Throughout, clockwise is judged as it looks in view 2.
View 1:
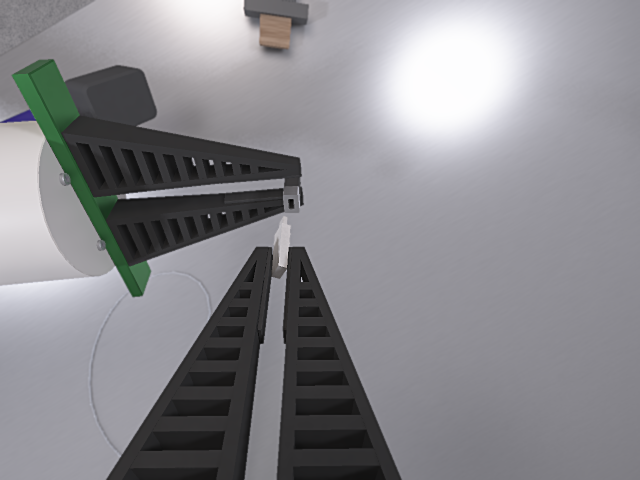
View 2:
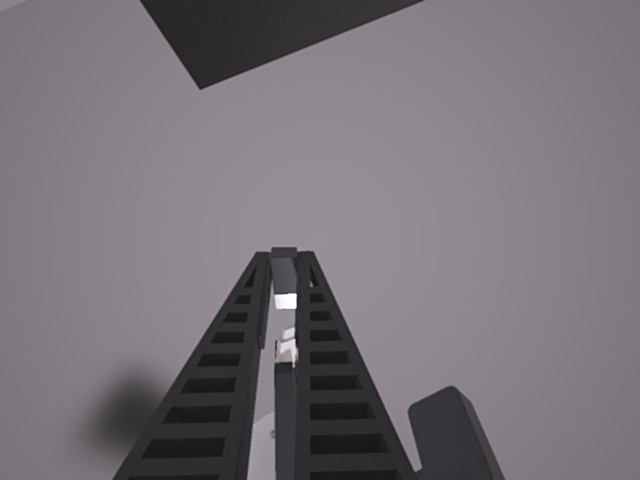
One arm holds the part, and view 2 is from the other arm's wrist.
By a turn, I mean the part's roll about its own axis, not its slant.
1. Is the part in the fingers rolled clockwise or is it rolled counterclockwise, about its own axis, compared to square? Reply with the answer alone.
Counterclockwise
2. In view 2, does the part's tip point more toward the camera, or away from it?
Toward
